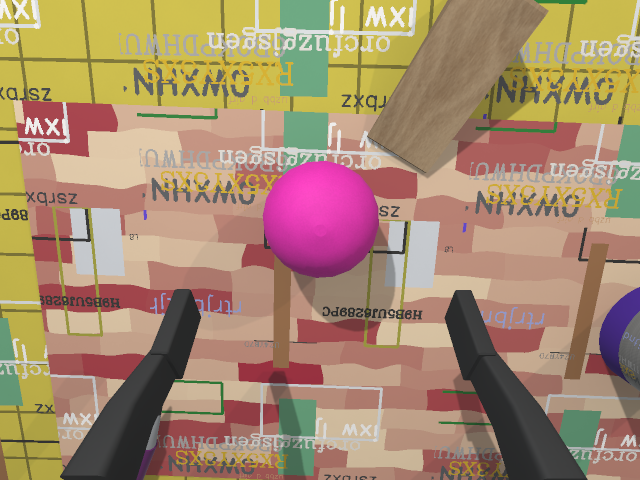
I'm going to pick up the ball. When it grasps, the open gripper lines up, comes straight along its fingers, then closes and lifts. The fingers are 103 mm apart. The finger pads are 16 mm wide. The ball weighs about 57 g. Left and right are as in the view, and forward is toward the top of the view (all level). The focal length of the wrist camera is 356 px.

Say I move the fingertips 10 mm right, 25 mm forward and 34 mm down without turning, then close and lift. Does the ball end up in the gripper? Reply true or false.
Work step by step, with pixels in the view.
Open fingertips: (238, 228) and (450, 229)
Their height above the table: 32 mm
Way in: clear.
The fingers overlap it by 23 mm from their tips.
Width at the pads: 54 mm
Once gripped, the pads press on it about 15° from head-on.
Weight: about 57 g
Center of mass: (320, 219)
The pads can hold that.
Answer: true

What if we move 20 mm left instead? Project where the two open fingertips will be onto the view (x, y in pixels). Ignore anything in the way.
(148, 303) and (400, 304)

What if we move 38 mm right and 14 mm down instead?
(293, 292) and (525, 292)

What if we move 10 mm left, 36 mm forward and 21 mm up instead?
(138, 224) and (449, 225)

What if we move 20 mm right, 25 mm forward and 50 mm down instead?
(263, 224) and (458, 224)

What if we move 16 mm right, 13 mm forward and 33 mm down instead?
(250, 252) and (460, 253)

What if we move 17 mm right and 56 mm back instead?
(245, 423) and (478, 424)

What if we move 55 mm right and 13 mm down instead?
(329, 292) and (563, 293)

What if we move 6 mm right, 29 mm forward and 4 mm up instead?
(204, 236) and (474, 236)
